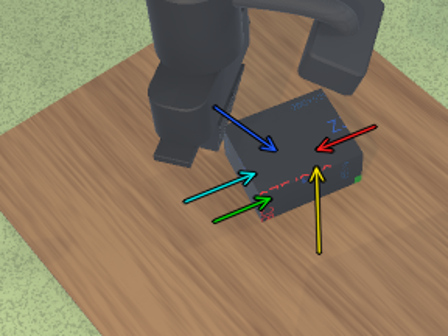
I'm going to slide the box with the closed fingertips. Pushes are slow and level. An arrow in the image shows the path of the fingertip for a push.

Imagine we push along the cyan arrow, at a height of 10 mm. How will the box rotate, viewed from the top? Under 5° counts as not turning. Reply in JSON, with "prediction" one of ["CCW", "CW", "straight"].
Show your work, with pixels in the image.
The push goes from (185, 201) to (254, 173).
In the image, it goes mostly right.
The center of mass is at (292, 153). Projected to the push's height, it's at (292, 159).
The push's line passes through the center of mass.
Pushing right, through the center of mass, slides it with almost no turn.
Answer: {"prediction": "straight"}
